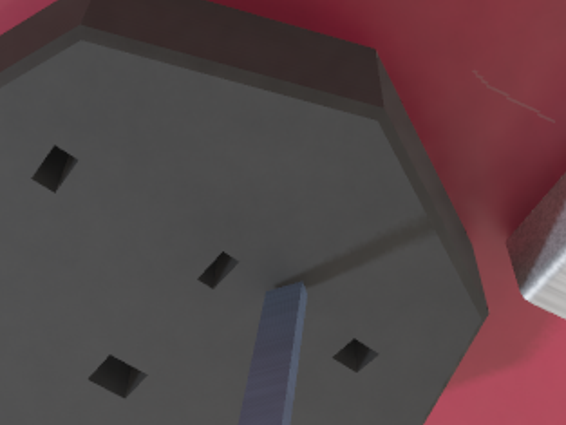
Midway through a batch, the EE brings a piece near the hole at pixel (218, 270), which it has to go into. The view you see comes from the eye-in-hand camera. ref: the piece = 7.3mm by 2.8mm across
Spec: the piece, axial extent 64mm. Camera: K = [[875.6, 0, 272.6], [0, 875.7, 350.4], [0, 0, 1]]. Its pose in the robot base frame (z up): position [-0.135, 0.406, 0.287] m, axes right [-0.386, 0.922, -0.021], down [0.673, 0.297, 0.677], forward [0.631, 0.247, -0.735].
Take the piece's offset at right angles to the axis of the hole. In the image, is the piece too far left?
No
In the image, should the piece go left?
Yes
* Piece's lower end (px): (286, 292)
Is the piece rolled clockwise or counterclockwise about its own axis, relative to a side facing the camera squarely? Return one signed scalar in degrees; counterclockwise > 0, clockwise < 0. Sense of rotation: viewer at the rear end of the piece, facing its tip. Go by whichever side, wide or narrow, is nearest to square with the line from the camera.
29
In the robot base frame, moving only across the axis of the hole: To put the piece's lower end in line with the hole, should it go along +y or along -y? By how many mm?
-y, 13 mm
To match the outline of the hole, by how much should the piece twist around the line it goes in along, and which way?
Anticlockwise, 31°.
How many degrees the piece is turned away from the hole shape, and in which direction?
31° clockwise
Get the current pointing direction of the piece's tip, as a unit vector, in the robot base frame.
[0.11, 0.13, -0.99]
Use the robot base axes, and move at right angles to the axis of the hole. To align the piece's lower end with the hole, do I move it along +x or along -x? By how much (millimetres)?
+x, 1 mm
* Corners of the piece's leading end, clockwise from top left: (265, 291), (302, 281), (307, 293), (271, 303)
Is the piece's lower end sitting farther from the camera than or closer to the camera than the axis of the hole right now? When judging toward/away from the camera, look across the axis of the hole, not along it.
Farther
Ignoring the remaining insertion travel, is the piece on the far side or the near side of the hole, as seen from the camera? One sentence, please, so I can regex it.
It is on the far side.
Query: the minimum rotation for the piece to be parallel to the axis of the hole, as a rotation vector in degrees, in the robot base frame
[-7, 6, 0]
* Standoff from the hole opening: 1 mm
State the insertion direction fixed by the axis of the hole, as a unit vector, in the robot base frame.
[0.00, 0.00, -1.00]
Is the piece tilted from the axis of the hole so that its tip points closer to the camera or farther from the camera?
Farther
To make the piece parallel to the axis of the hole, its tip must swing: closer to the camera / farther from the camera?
Closer
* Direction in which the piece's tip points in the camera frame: [0.10, -0.56, 0.82]
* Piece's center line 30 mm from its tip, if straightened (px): (284, 408)
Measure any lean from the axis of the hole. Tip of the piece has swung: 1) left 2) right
2
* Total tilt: 10 deg
